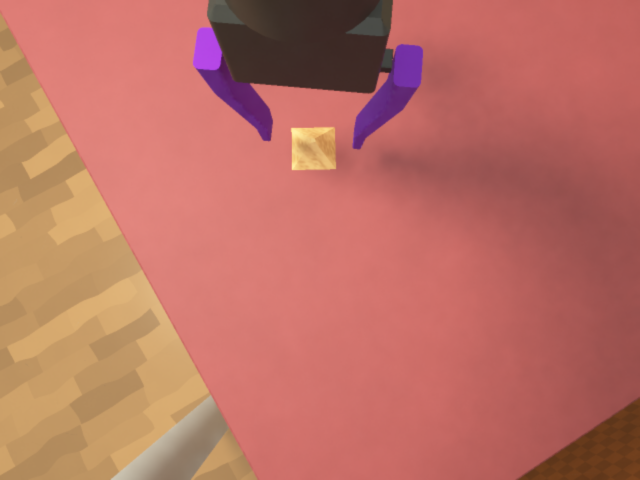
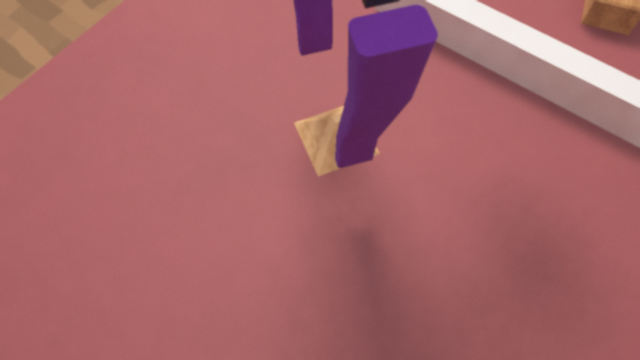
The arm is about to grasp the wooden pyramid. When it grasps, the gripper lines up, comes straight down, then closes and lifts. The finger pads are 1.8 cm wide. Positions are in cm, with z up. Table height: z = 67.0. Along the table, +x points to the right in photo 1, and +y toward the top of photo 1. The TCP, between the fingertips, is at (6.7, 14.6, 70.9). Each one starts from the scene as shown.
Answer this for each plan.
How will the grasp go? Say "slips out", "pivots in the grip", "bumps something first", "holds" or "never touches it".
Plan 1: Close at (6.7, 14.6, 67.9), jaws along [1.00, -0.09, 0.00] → slips out
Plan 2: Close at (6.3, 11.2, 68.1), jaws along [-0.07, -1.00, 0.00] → bumps something first
